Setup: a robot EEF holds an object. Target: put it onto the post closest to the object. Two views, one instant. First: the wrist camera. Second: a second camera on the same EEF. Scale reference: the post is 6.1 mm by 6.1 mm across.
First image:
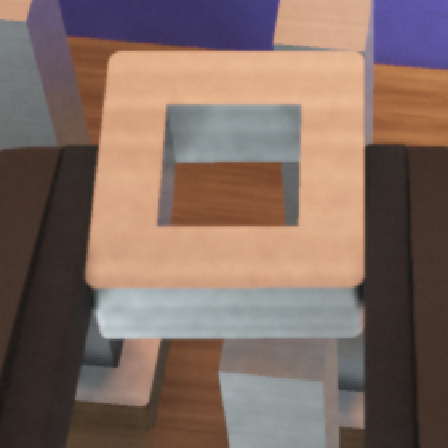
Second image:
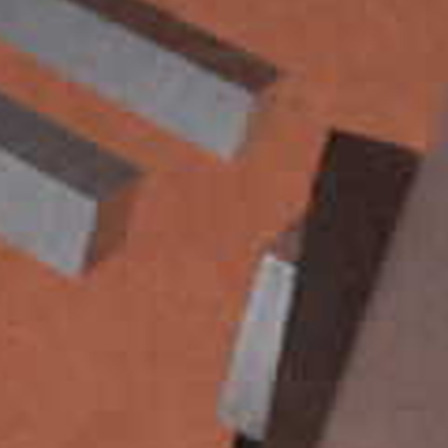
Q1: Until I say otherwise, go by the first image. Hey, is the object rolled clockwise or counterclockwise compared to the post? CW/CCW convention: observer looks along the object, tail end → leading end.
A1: counterclockwise

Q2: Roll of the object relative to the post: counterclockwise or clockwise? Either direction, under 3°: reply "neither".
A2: counterclockwise

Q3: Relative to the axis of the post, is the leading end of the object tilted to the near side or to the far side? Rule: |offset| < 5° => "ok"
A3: ok

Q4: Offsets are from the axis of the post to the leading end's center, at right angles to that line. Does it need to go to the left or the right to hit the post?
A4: right

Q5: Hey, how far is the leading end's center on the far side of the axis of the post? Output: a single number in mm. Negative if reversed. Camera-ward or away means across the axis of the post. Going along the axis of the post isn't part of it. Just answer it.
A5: 0.9

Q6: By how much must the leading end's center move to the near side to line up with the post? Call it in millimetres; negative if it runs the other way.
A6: 0.9

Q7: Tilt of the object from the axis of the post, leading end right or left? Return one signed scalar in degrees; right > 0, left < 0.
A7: 0
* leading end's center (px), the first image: [237, 220]
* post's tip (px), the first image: [277, 327]
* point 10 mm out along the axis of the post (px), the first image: [271, 248]
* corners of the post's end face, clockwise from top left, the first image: [234, 274], [335, 284], [323, 382], [218, 371]
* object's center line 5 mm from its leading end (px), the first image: [232, 174]
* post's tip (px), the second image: [111, 225]
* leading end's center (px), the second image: [283, 286]
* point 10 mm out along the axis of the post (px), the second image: [244, 297]
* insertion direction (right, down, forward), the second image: [-0.89, -0.41, 0.20]
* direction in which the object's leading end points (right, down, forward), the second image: [-0.89, -0.41, 0.20]
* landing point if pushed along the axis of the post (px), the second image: [121, 199]
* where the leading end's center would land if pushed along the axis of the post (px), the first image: [248, 316]

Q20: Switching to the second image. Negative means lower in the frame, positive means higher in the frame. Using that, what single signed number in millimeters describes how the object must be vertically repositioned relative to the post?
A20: -1.8 mm

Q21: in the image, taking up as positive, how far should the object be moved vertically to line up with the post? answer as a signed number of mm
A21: -1.8 mm
